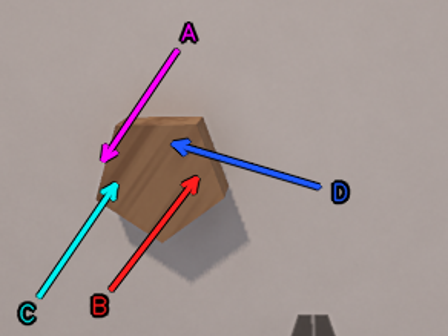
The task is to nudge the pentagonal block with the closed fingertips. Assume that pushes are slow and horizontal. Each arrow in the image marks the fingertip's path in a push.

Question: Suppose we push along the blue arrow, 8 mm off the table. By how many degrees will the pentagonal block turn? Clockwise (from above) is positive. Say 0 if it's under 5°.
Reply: -22
